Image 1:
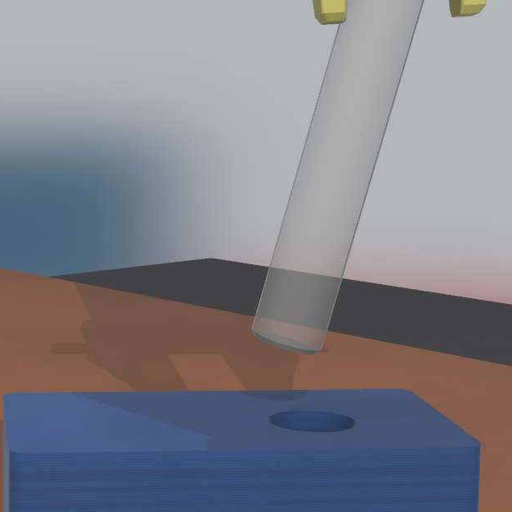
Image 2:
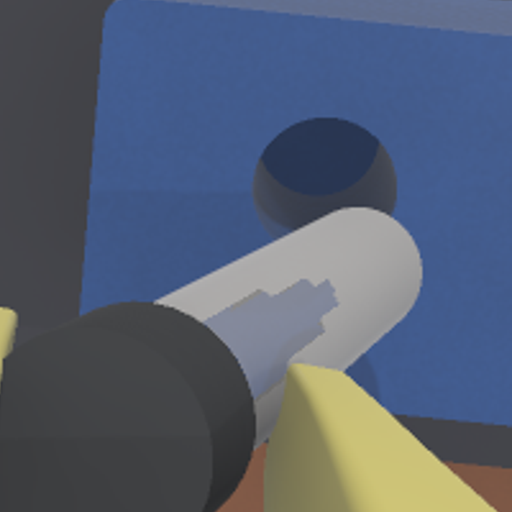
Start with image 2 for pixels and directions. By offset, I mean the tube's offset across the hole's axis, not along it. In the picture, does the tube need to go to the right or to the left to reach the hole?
It needs to go to the left.
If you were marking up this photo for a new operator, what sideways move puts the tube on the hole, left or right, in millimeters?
Left, 4 mm
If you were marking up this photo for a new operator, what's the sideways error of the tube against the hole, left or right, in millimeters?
Right, 4 mm
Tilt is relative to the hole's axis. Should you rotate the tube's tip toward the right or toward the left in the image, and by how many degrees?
Toward the left, 14°
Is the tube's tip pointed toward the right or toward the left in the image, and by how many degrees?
Toward the right, 14°
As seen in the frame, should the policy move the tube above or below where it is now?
Above
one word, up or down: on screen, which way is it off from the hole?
down
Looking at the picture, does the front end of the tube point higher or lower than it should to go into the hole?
lower
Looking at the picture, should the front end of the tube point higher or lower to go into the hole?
higher
